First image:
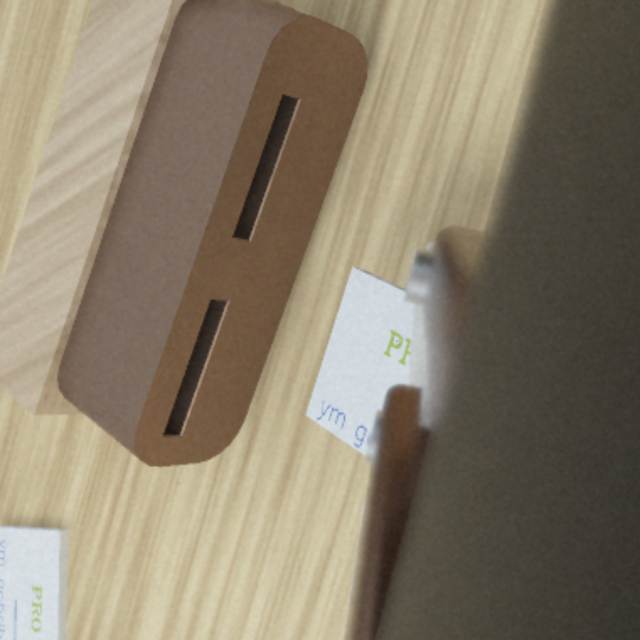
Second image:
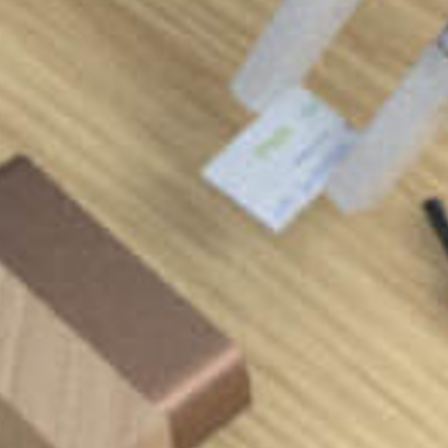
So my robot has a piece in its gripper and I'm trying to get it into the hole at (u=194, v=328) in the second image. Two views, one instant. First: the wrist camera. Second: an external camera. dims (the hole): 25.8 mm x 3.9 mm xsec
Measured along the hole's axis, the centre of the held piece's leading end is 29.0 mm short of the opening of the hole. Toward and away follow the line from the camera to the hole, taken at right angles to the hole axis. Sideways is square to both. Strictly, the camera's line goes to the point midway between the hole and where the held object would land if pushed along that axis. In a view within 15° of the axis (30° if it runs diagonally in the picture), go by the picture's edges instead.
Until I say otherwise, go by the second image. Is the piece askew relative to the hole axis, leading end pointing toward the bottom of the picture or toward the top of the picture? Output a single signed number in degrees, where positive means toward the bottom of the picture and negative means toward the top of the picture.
7

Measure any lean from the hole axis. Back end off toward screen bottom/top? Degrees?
Toward screen top, 7°

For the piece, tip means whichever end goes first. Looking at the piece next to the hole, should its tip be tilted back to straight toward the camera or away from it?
Its tip should be tilted back toward the camera.

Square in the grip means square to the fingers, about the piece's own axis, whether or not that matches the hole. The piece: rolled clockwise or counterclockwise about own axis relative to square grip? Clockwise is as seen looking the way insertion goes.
clockwise

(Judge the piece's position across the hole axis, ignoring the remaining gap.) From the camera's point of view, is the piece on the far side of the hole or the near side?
The far side
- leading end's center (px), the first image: (333, 341)
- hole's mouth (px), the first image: (196, 369)
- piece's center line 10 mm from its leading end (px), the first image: (374, 365)
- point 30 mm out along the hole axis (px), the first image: (312, 449)
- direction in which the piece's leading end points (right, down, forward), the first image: [-0.68, -0.28, 0.68]
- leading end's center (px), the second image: (237, 203)
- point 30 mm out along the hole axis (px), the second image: (293, 255)
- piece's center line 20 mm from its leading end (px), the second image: (297, 146)
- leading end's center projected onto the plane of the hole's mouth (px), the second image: (141, 272)
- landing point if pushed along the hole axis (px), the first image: (215, 272)

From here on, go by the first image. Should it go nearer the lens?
No

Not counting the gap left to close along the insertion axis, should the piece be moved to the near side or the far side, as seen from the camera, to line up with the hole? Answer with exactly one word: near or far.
far
